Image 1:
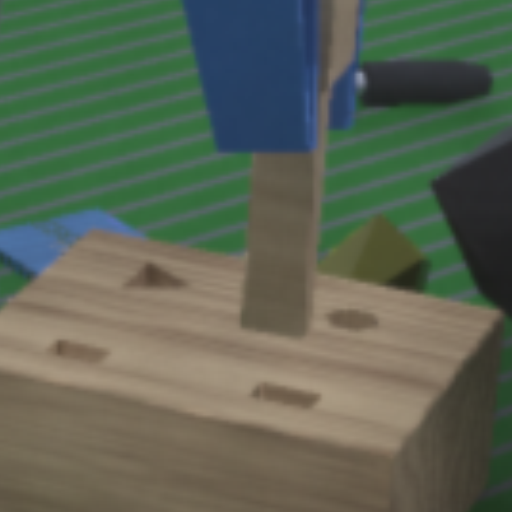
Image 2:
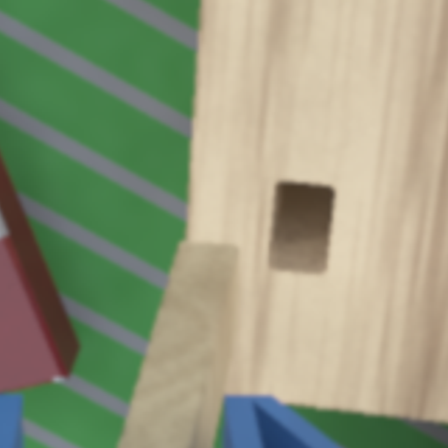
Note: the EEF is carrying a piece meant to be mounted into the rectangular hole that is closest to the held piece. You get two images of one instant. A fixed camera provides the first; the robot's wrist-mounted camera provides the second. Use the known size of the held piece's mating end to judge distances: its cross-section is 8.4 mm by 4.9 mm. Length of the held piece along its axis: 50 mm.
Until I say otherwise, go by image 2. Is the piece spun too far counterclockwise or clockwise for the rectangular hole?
Counterclockwise
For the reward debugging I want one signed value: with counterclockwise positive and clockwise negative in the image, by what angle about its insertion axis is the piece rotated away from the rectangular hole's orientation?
3.0°
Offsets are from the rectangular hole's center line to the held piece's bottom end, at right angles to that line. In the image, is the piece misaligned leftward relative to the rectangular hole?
Yes
